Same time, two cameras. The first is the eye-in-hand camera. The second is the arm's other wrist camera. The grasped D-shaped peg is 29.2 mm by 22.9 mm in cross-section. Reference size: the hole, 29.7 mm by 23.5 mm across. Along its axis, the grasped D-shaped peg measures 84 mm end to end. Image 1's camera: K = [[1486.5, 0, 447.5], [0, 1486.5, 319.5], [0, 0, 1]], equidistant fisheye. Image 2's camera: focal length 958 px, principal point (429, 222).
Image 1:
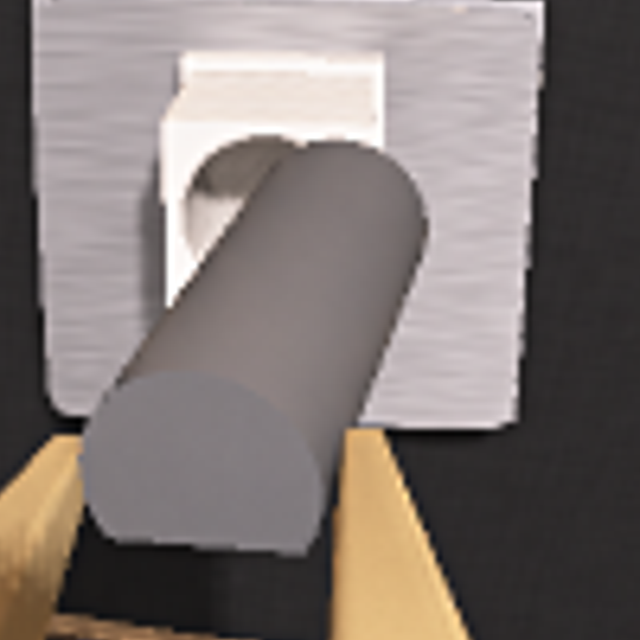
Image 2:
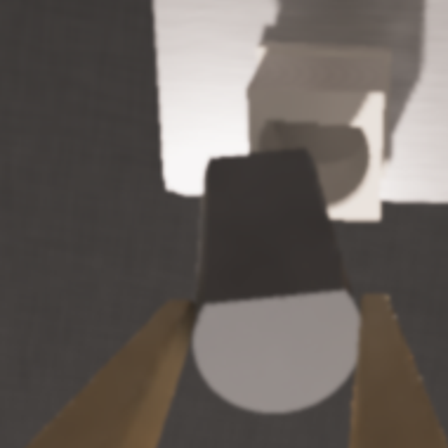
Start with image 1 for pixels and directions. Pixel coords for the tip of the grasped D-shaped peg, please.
(339, 223)
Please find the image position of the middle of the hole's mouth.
(266, 222)
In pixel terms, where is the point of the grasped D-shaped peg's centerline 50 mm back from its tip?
(267, 356)
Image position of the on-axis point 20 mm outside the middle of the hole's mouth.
(256, 264)
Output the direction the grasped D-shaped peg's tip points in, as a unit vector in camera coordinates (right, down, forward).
[0.13, -0.41, 0.90]
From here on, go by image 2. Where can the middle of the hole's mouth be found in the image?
(314, 156)
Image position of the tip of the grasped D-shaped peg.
(260, 183)
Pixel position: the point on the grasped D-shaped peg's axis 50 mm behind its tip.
(270, 262)
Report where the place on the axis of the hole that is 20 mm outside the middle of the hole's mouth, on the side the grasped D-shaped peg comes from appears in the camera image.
(308, 183)
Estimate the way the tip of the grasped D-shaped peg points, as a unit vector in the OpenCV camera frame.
[-0.20, -0.37, 0.91]
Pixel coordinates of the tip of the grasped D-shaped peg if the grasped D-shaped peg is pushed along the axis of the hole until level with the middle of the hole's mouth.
(265, 168)
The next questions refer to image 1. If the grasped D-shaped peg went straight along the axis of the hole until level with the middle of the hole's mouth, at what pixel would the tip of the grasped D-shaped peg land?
(341, 202)
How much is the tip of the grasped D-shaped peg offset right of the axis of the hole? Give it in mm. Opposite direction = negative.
+12.2
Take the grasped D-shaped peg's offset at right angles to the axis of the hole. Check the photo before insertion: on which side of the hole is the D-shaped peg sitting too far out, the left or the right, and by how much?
The right, 12.2 mm
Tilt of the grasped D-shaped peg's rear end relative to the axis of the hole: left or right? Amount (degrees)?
Left, 9.0 deg
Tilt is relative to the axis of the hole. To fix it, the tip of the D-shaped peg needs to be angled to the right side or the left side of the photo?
It needs to be angled to the left side.
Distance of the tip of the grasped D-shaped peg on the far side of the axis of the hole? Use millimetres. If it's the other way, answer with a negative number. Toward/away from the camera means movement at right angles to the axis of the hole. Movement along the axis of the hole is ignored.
-5.7
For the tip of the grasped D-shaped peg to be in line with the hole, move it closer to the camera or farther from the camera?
Farther
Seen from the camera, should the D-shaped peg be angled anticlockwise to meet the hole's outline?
No
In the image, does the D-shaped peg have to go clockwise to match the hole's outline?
Yes.
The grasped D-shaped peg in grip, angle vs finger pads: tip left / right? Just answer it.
Right
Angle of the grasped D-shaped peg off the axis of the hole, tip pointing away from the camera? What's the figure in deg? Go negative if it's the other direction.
-3.1
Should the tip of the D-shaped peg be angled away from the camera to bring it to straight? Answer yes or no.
yes
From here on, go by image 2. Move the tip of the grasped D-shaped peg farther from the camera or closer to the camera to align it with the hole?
Closer
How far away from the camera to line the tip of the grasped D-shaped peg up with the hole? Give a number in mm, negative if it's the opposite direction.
-7.3
